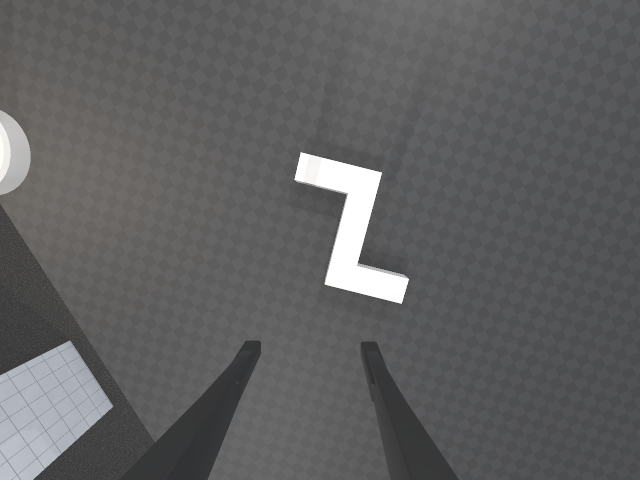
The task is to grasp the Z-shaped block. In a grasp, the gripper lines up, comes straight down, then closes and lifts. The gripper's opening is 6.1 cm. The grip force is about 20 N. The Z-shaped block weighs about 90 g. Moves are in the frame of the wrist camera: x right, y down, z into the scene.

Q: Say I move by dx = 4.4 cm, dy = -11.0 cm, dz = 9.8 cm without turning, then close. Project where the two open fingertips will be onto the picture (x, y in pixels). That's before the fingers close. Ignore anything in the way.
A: (328, 196) and (389, 195)

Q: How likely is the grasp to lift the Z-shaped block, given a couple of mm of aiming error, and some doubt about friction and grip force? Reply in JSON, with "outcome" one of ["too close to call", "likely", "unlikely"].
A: {"outcome": "too close to call"}

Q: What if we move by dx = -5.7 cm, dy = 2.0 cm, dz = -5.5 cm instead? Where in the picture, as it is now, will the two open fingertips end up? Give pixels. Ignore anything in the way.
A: (89, 454) and (239, 457)

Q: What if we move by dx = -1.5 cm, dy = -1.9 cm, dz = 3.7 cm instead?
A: (251, 301) and (332, 302)

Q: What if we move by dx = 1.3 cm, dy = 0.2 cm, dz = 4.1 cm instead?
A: (289, 328) and (368, 328)

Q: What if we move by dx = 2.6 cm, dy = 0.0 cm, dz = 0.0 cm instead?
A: (303, 347) and (402, 348)

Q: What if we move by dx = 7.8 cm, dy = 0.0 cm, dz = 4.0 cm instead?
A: (373, 325) and (453, 326)

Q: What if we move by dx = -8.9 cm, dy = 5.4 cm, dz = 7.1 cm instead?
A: (179, 374) and (247, 375)

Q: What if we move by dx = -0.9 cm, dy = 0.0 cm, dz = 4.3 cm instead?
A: (261, 324) and (339, 325)

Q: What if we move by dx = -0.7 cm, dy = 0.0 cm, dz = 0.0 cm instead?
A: (250, 348) and (349, 348)
